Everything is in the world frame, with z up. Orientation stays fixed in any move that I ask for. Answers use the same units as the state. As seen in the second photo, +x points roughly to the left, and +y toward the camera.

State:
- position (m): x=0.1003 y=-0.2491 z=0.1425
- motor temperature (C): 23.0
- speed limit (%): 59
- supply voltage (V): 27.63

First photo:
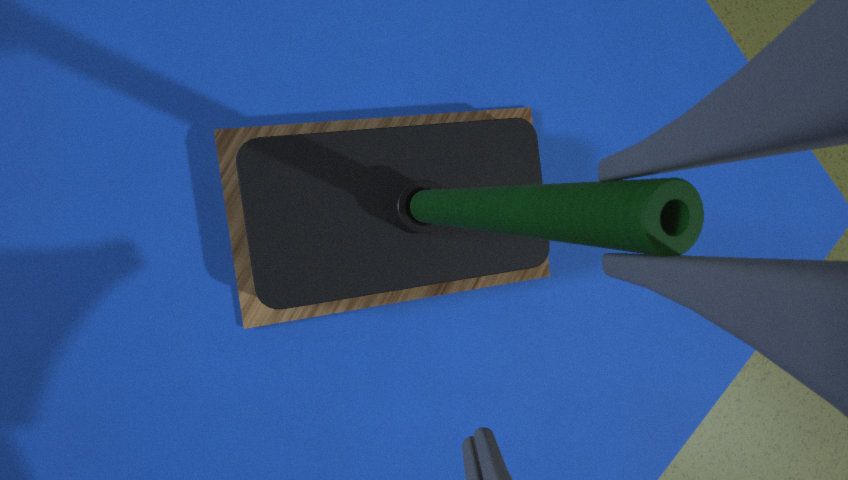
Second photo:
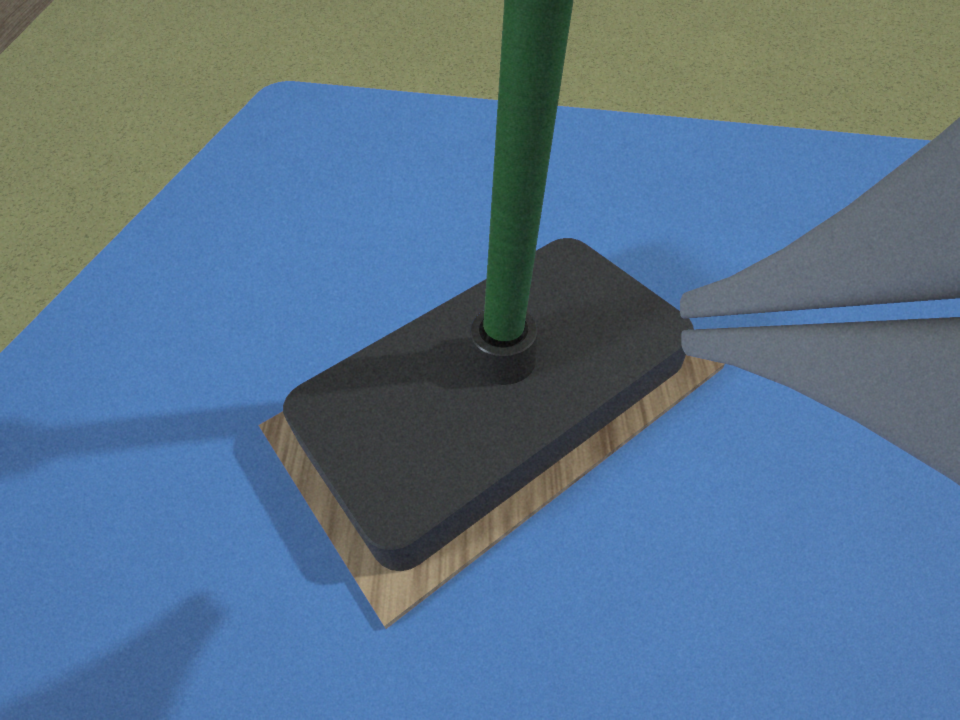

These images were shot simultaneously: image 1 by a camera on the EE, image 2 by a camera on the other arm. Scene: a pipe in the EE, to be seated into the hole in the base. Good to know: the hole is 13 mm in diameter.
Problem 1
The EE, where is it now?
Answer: x=0.1003 y=-0.2491 z=0.1425

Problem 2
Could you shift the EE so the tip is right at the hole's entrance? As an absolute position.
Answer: x=0.1004 y=-0.2490 z=0.1408

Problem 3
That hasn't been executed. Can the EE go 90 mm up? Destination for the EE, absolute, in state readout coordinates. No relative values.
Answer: x=0.1003 y=-0.2491 z=0.2325
